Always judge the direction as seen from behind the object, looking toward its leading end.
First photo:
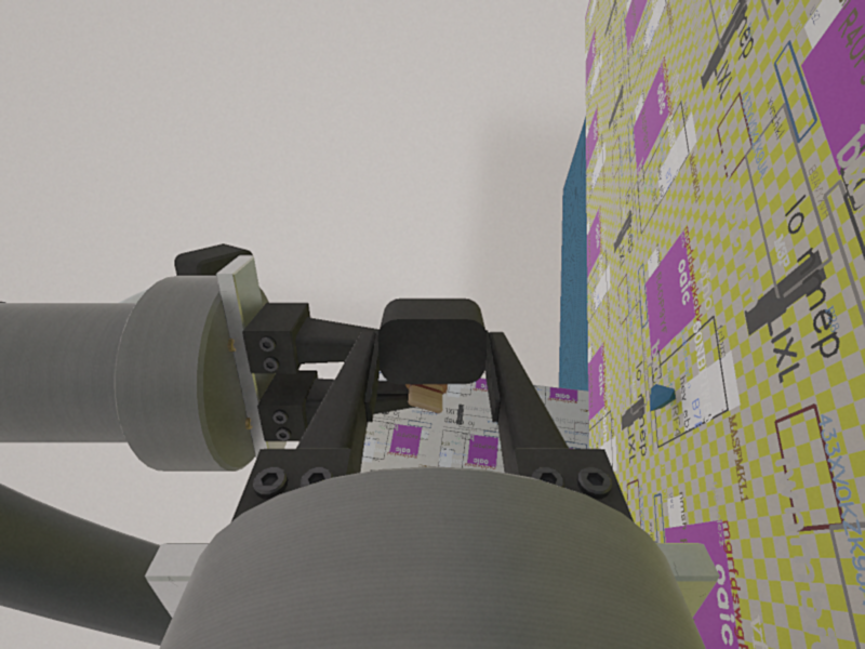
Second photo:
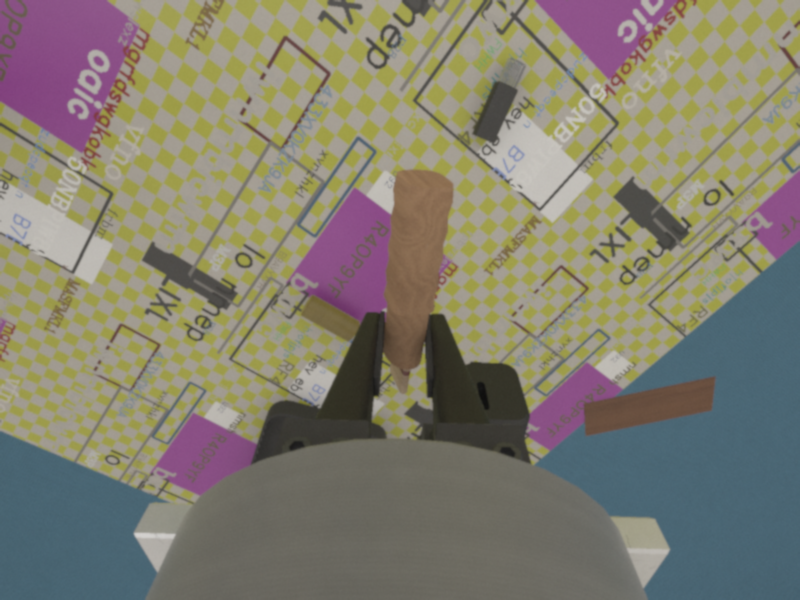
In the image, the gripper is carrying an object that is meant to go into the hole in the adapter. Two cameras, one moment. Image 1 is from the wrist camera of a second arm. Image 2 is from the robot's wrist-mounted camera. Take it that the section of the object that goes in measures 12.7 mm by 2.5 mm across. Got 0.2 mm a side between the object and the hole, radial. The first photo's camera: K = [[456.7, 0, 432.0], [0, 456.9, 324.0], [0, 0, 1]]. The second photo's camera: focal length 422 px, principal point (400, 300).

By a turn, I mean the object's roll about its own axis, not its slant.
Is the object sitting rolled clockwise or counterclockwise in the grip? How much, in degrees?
20.8° counterclockwise
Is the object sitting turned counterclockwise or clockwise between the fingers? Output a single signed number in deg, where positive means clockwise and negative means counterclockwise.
-20.8
